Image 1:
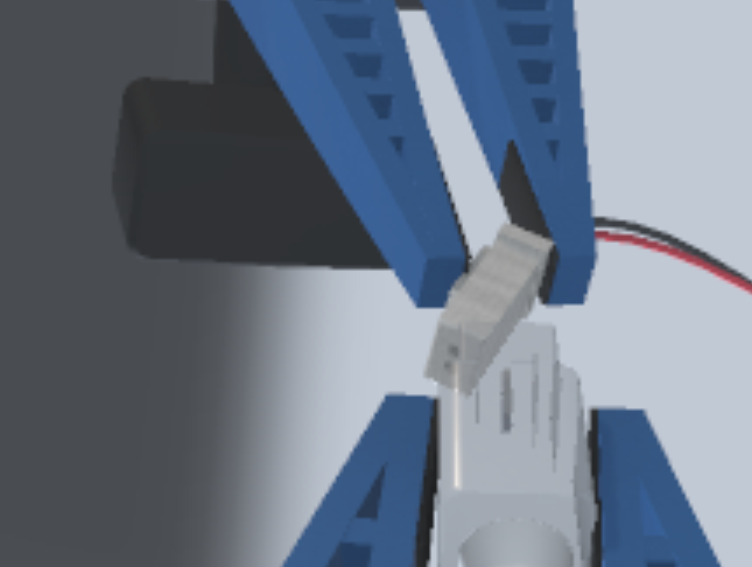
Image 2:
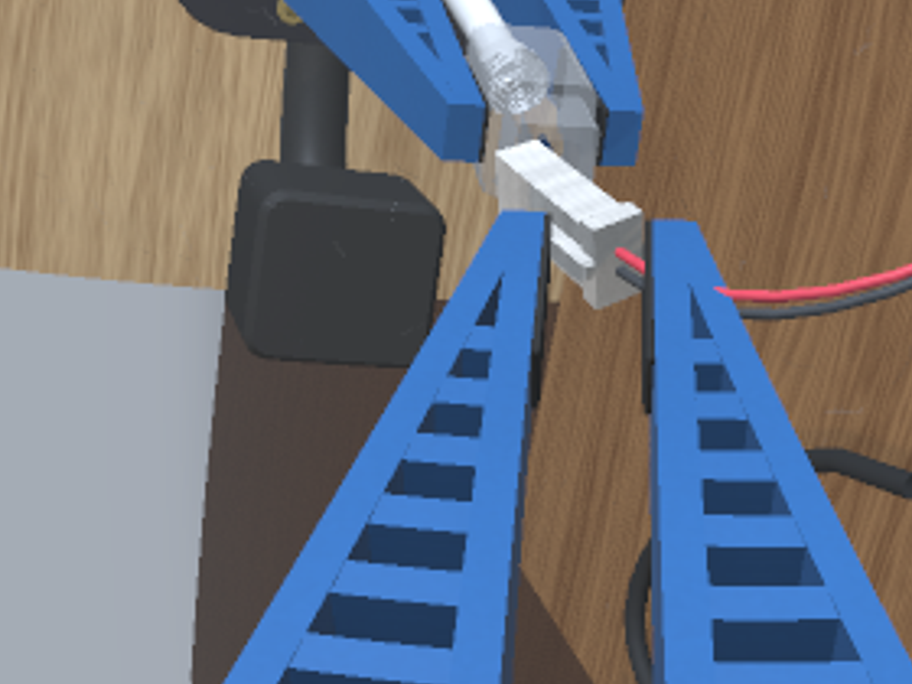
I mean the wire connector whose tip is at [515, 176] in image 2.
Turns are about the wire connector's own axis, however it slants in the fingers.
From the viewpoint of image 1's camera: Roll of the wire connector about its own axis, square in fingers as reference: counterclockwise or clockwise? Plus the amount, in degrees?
5° clockwise
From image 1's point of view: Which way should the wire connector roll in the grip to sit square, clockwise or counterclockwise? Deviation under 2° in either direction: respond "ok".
counterclockwise
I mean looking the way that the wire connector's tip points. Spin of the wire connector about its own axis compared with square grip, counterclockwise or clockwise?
counterclockwise
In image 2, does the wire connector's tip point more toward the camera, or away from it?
away
